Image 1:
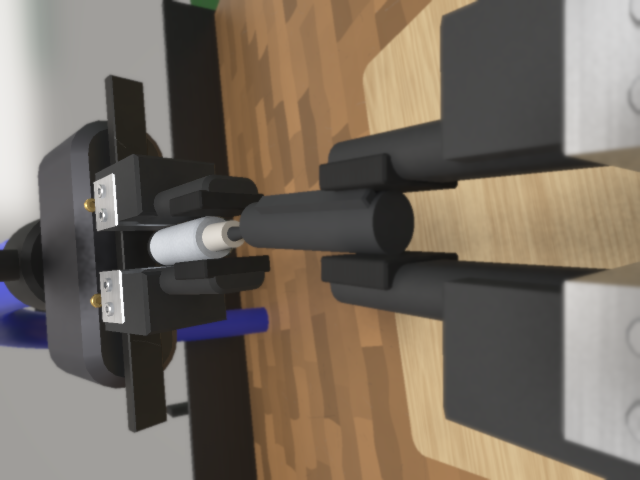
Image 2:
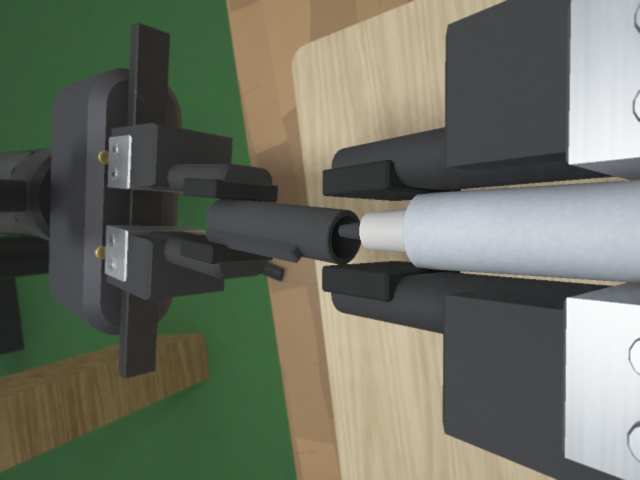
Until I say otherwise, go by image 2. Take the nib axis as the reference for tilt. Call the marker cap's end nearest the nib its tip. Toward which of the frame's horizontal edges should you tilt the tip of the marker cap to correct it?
Toward the top edge

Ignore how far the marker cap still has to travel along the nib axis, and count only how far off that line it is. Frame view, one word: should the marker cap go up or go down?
up

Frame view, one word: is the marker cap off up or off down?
down

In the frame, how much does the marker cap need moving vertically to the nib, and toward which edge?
1 mm, toward the top edge

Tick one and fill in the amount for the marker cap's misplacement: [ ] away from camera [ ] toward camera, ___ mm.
Away from camera, 3 mm

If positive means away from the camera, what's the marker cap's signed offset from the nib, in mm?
+3 mm

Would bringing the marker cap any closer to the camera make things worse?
No
